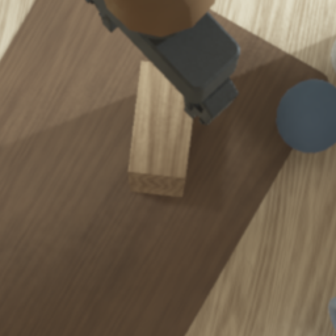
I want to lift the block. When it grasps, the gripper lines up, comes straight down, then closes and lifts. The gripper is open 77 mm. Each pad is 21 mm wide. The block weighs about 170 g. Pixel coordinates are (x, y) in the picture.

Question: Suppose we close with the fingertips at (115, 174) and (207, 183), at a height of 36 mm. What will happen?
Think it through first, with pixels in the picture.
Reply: Way in: clear.
The fingers overlap it by 35 mm from their tips.
Width at the pads: 46 mm
Once gripped, the pads press on it head-on.
Weight: about 170 g
Center of mass: (162, 132), 40 mm horizontally from the middle of where it's gripped
The pads can hold that.
Answer: It's held firmly, and lifts cleanly.
